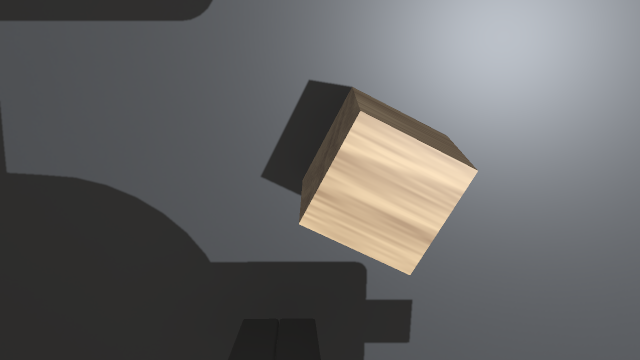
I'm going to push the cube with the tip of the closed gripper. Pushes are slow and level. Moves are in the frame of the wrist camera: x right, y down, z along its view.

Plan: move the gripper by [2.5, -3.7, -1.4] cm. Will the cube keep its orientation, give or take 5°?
No

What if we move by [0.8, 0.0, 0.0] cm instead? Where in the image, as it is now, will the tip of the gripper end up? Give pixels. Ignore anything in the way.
[311, 350]
